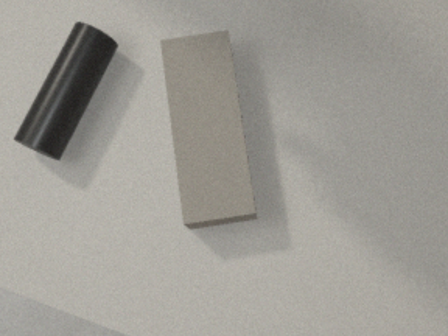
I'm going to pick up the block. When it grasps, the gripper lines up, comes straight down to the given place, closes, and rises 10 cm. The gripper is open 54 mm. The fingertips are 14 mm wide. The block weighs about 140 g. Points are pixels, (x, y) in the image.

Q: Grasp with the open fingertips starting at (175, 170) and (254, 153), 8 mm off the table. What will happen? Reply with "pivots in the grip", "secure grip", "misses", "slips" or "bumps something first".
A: secure grip
